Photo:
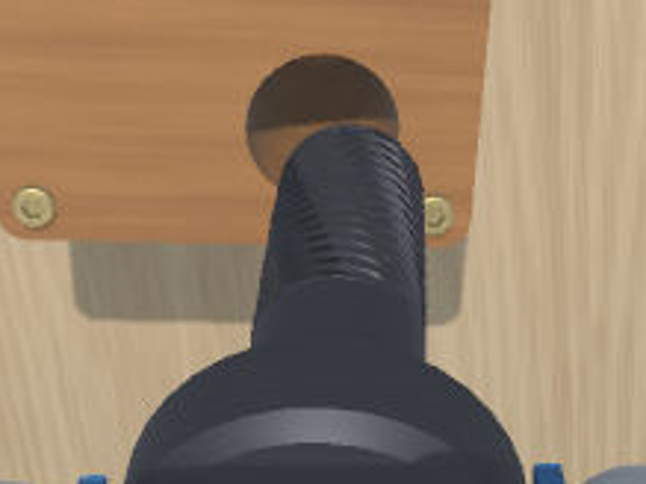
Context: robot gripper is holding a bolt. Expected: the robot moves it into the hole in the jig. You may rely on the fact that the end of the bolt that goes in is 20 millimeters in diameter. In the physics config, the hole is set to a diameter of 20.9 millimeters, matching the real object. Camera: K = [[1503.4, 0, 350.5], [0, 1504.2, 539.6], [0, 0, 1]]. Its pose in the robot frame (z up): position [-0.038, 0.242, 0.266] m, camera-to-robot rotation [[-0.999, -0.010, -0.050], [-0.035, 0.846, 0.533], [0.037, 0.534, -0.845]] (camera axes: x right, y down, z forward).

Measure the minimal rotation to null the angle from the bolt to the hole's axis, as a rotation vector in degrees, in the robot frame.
[-1, -4, 0]

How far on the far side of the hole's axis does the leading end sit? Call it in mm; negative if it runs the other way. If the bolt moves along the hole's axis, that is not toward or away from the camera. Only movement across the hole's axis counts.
6.1

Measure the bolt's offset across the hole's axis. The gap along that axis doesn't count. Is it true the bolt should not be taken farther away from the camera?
Yes

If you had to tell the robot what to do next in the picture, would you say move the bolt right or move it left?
I'd say move it left.

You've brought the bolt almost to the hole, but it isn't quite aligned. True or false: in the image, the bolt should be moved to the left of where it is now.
True

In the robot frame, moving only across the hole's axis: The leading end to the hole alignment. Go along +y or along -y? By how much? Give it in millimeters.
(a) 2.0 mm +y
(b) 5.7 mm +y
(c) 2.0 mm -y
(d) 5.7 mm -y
d

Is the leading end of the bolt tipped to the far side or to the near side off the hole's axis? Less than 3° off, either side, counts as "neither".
neither

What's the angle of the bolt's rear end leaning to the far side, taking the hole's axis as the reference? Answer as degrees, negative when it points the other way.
-1.5

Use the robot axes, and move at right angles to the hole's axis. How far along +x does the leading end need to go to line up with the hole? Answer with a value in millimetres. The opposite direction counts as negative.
3.8

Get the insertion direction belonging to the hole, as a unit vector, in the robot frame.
[0.00, -0.09, -1.00]
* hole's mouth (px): (322,130)
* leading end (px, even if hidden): (350,191)
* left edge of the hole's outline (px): (245,135)
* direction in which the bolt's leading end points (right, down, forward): [0.03, -0.59, 0.81]
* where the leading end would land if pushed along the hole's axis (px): (348,170)
